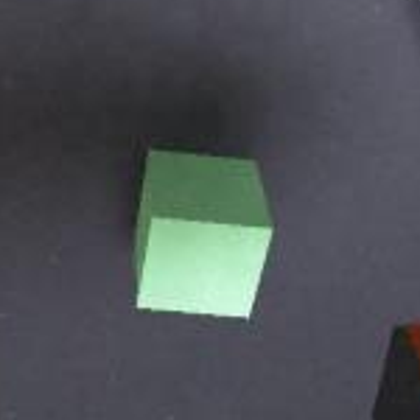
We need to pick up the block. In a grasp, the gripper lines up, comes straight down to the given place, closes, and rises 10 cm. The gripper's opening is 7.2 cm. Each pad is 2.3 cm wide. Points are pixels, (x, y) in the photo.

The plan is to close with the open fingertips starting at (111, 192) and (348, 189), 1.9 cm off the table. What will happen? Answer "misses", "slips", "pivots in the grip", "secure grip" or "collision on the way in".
secure grip
